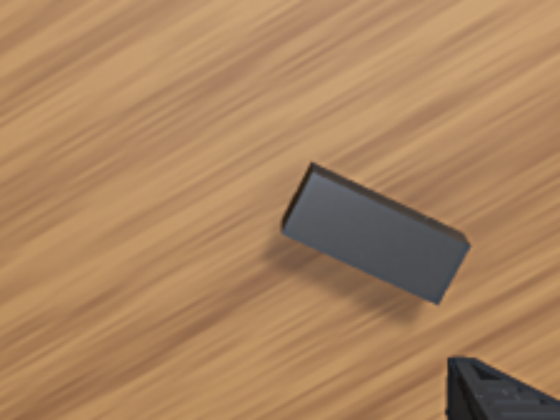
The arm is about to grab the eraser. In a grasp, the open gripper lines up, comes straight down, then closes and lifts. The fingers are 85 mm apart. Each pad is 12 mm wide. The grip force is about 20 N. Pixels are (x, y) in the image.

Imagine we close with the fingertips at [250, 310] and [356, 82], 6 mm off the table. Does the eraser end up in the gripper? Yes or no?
Yes
